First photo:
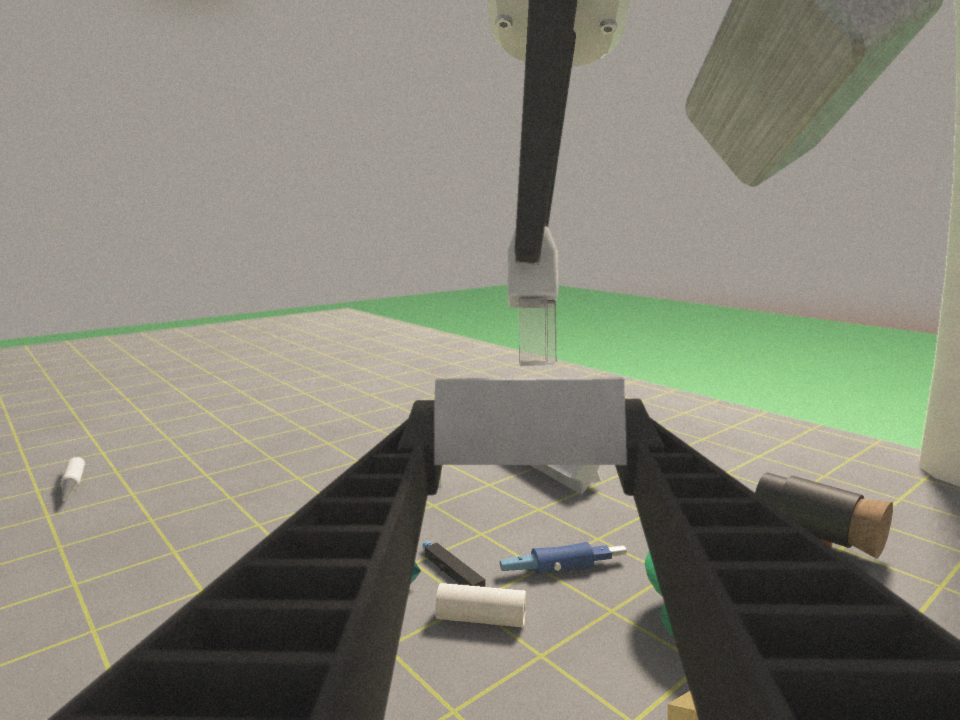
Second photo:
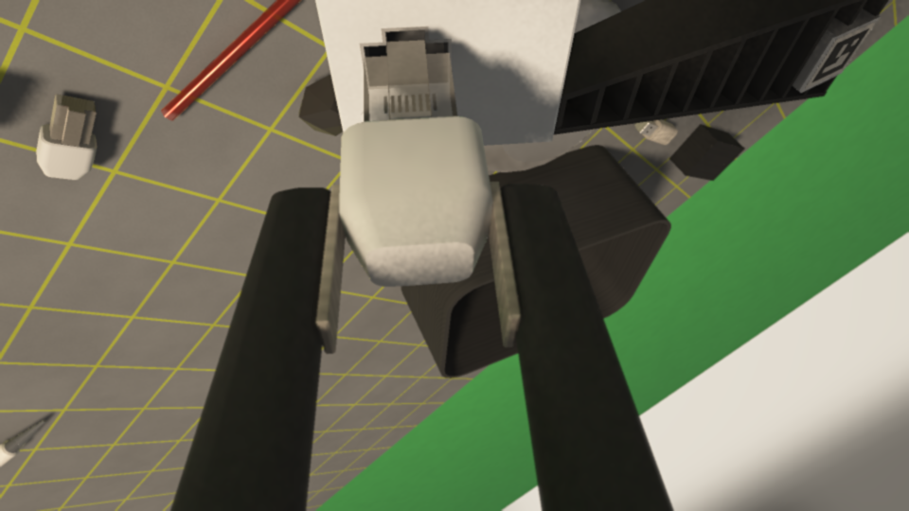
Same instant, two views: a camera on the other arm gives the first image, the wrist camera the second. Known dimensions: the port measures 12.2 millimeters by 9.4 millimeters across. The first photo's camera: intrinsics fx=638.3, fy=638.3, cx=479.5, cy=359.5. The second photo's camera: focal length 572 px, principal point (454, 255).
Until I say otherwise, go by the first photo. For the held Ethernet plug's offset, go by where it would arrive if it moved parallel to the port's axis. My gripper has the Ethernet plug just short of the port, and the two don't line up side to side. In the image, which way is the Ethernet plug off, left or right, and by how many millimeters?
Right, 2.5 mm

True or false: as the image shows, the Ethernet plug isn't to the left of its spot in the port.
True

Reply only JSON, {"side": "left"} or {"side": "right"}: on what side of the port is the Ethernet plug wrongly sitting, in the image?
{"side": "right"}
